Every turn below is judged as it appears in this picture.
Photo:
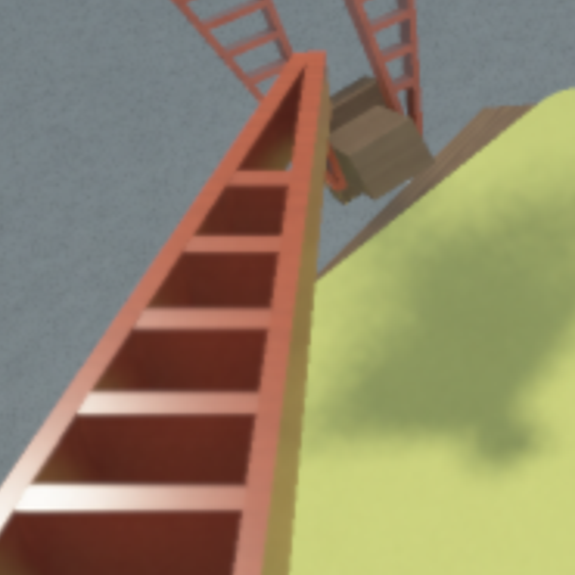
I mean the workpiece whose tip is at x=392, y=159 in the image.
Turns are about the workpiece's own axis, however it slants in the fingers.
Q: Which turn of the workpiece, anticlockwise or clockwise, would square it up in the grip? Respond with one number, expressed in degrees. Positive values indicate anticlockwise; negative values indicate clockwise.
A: -8
